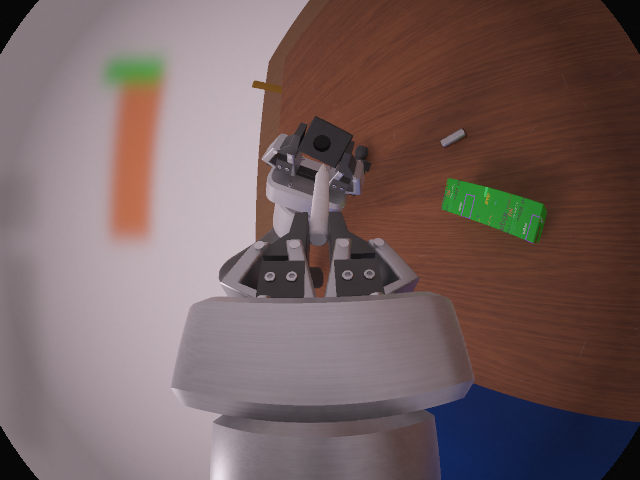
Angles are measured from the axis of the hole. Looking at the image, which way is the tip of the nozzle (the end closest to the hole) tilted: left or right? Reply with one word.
right
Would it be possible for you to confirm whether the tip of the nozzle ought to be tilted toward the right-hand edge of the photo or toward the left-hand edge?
It ought to be tilted toward the left-hand edge.
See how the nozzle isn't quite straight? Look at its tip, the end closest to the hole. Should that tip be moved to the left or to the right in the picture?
Left
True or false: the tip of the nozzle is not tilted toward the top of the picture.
False
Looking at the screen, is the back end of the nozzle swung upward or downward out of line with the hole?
downward
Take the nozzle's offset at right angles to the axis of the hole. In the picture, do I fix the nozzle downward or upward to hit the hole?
Fix it upward in the picture.
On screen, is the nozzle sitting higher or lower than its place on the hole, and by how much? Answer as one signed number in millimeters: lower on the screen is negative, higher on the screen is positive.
-16.8 mm
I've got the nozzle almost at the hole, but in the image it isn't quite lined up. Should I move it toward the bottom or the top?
top
